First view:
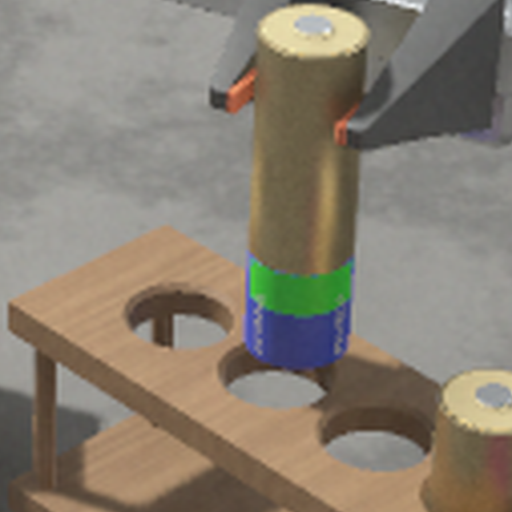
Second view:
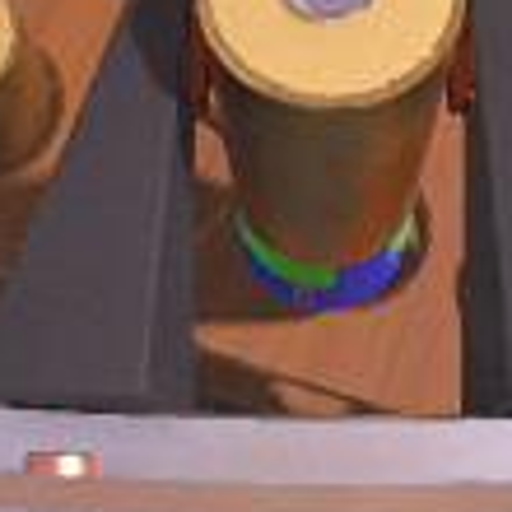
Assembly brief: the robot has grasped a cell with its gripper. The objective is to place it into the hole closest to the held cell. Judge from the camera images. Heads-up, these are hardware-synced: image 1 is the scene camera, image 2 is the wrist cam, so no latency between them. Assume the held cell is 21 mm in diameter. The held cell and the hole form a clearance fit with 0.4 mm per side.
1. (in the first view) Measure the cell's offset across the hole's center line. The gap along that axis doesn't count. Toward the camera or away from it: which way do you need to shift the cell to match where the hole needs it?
Toward

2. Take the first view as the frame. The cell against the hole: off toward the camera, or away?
away

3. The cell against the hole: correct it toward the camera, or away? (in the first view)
toward the camera

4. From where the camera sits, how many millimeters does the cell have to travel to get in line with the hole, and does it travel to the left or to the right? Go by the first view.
3.5 mm, to the left

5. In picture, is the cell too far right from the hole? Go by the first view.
Yes
